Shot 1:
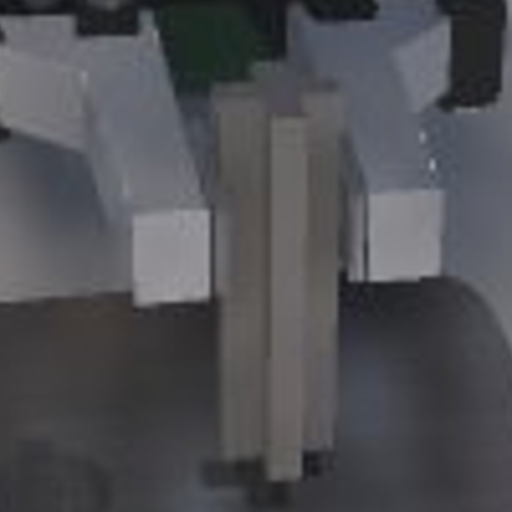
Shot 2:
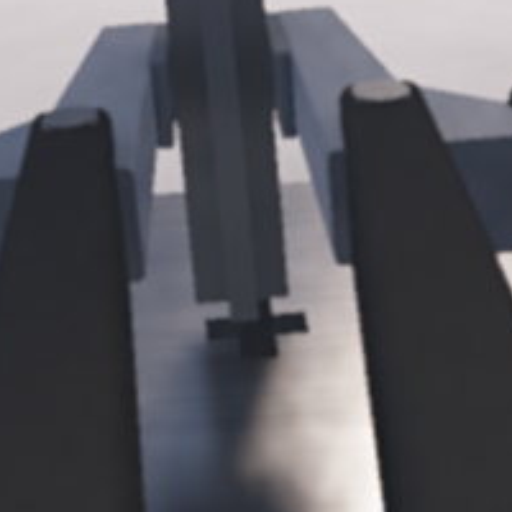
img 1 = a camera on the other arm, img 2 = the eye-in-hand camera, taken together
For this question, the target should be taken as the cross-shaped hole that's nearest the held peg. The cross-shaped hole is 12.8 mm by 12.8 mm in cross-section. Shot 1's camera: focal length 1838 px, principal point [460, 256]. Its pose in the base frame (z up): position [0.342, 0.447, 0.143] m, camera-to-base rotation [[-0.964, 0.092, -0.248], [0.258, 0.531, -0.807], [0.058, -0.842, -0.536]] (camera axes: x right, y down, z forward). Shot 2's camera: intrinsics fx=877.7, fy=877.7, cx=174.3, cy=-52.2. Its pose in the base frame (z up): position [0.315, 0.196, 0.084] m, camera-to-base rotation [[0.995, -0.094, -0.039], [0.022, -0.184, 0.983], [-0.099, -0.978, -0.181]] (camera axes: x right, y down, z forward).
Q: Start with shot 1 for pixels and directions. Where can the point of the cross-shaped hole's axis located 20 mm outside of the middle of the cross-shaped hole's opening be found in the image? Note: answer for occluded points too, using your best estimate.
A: [260, 314]
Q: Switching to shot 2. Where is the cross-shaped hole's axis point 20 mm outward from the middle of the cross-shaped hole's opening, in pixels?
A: [242, 176]
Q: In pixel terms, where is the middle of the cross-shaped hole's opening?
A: [256, 325]
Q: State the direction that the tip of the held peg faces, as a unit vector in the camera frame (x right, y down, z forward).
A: [0.10, 0.98, 0.18]
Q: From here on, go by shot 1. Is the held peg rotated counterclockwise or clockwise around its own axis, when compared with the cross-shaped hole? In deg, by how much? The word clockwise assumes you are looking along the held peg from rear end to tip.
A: 0°
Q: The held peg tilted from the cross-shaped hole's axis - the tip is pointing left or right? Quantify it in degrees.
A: 0°
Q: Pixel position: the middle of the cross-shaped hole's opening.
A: [260, 469]
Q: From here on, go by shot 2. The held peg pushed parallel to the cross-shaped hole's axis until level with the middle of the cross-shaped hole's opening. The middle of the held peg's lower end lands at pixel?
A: [244, 321]
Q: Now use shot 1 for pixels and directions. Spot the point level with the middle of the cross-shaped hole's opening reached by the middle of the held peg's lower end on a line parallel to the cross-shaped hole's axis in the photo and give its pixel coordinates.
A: [275, 473]
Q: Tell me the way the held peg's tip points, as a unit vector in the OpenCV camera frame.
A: [-0.06, 0.84, 0.54]
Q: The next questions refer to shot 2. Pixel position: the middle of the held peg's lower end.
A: [241, 293]
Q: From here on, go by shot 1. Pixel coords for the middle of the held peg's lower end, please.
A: [276, 444]
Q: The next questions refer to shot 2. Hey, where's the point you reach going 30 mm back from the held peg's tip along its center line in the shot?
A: [220, 64]
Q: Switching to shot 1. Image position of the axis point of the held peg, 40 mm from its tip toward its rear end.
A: [277, 108]
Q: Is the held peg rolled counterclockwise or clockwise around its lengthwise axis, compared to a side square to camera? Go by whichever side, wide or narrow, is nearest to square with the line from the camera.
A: Counterclockwise
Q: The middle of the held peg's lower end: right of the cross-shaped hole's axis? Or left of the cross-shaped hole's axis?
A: Right
